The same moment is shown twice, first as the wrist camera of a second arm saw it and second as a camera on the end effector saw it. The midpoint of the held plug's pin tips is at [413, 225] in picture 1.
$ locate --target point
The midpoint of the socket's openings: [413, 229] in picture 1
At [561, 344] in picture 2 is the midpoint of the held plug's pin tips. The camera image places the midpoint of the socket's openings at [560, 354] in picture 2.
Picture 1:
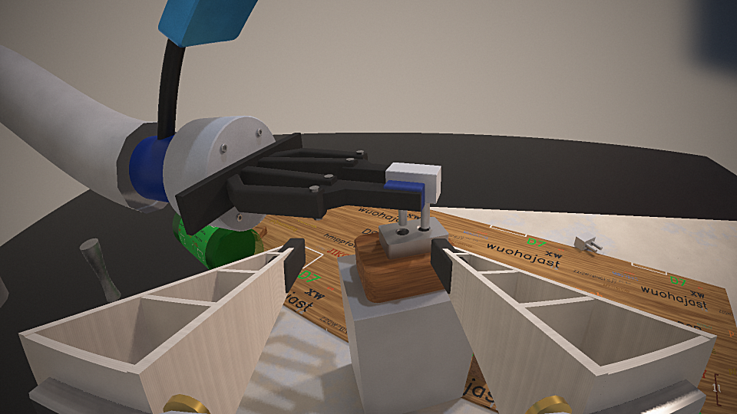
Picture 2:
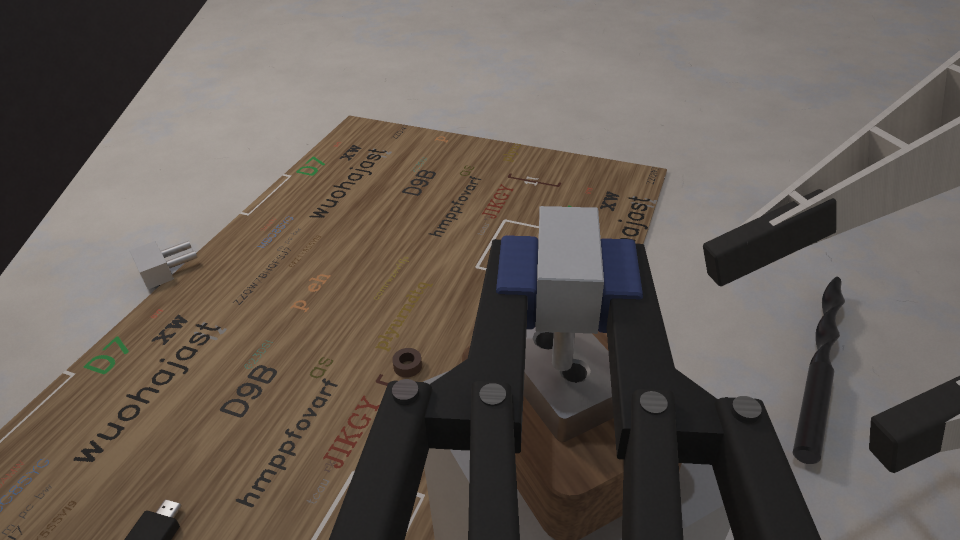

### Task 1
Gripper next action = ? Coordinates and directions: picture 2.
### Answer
Twist the held plug 33 deg counterclockwise, as seen from its top. Then slide it straight in.
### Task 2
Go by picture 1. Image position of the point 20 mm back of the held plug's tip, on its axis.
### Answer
[413, 190]
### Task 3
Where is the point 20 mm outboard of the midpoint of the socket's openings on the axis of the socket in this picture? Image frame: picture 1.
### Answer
[413, 195]
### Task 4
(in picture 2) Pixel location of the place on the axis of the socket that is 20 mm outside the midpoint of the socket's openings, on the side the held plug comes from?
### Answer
[565, 293]
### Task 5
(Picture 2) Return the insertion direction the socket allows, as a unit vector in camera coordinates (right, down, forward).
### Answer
[0.03, 0.76, 0.65]
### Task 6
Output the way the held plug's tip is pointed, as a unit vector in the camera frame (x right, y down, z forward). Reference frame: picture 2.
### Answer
[0.03, 0.76, 0.65]
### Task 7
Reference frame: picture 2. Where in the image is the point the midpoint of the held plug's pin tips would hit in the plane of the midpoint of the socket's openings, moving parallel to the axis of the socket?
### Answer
[561, 352]
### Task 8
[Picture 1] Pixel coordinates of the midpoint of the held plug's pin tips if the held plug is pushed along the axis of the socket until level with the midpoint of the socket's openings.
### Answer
[413, 230]
